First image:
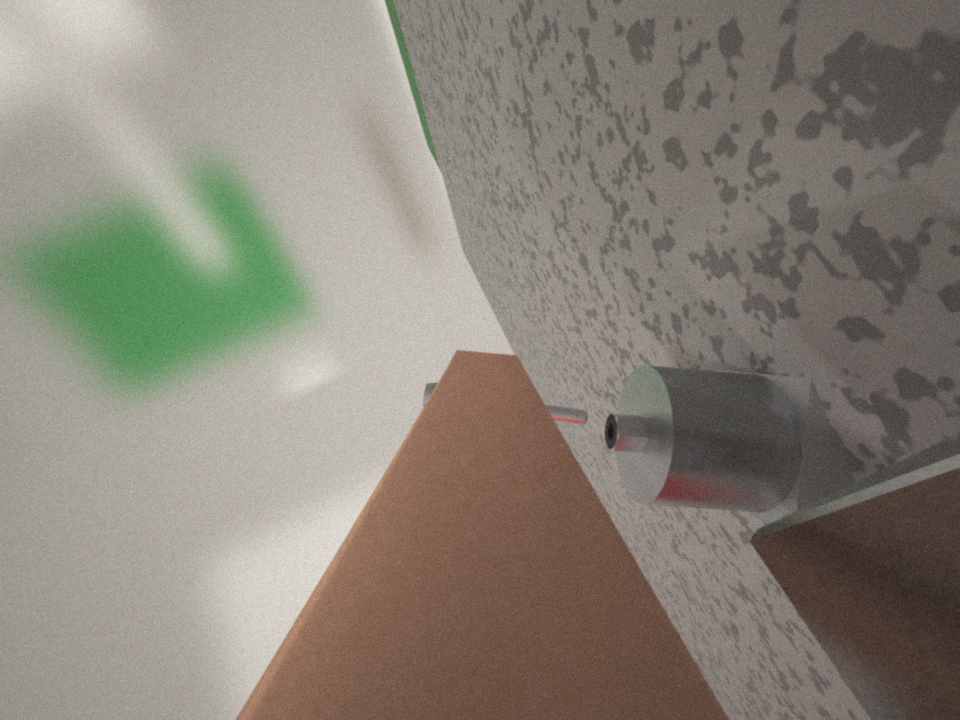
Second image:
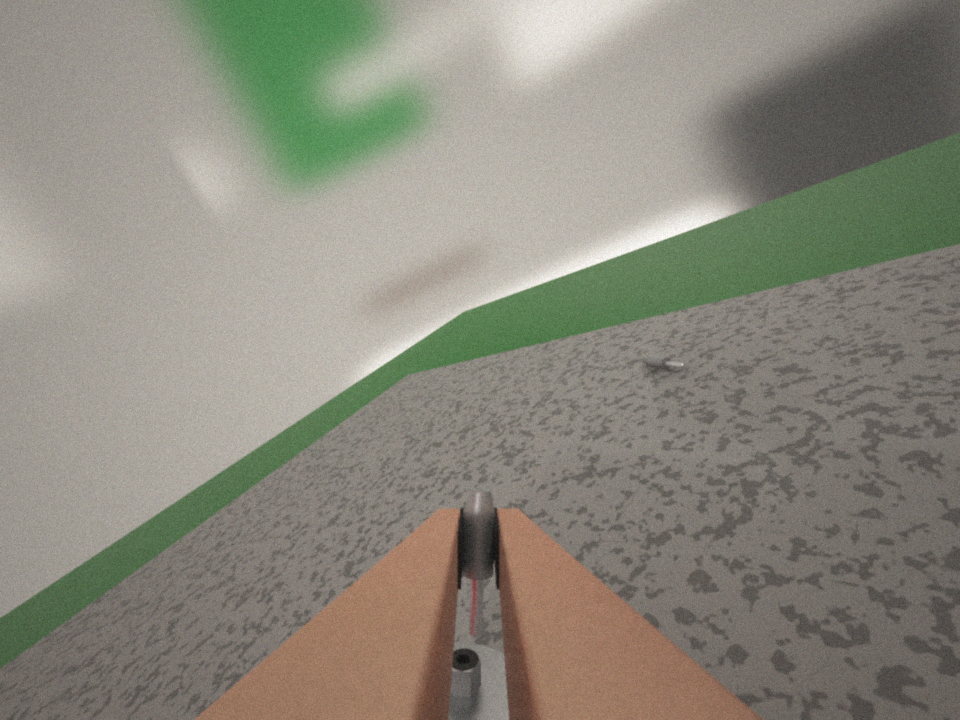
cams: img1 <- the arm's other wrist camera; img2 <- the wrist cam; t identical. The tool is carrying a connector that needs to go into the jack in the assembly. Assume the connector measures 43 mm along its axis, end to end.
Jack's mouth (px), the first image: (610, 431)
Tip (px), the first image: (586, 418)
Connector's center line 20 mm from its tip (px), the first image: (510, 407)
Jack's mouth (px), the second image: (463, 659)
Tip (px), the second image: (475, 634)
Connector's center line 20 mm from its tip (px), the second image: (477, 566)
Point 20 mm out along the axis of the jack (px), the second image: (463, 593)
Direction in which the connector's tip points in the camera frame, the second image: [-0.04, 1.00, -0.04]
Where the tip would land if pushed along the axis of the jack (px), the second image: (475, 658)
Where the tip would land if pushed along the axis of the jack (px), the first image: (613, 420)

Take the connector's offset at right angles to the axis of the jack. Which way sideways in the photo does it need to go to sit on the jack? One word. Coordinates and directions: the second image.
left

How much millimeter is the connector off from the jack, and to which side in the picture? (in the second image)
3.6 mm to the right

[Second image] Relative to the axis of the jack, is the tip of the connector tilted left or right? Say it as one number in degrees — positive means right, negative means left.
-2.1

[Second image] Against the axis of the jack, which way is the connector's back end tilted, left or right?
Right

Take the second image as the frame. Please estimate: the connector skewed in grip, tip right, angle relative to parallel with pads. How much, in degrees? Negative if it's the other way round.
-2.0

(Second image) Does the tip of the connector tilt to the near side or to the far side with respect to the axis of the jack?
Near side

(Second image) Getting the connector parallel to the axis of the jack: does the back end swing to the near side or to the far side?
Near side
